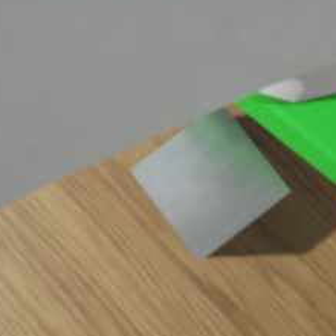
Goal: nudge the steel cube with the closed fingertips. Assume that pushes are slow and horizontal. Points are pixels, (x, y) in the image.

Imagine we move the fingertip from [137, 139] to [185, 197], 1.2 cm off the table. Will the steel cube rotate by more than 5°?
Yes
